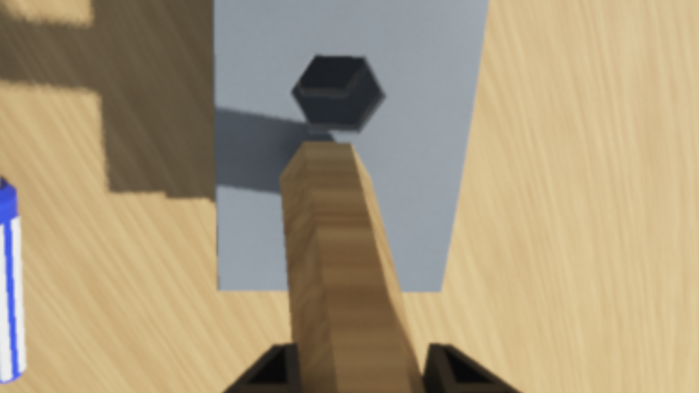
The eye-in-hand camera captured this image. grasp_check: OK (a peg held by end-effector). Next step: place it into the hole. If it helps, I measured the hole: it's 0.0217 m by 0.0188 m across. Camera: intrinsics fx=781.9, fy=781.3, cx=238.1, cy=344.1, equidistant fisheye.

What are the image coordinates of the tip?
(325, 177)
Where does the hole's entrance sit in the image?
(336, 95)
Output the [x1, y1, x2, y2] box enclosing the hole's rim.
[292, 56, 381, 132]
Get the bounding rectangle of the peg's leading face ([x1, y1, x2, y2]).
[282, 141, 368, 211]
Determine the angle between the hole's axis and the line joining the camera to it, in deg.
23.3
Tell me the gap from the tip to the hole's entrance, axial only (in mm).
6
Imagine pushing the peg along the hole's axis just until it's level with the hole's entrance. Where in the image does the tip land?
(322, 164)
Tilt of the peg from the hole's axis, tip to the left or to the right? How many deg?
0.3 degrees right
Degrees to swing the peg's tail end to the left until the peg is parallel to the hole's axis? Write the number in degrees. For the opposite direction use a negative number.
-0.3
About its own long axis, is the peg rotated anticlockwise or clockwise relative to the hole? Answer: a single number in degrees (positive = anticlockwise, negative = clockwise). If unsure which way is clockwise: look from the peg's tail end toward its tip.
0.0
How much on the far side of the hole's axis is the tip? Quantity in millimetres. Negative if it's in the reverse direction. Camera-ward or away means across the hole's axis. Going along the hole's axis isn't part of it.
+17
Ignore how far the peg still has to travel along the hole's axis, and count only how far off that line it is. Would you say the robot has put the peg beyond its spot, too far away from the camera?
Yes
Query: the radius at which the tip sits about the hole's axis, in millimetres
18
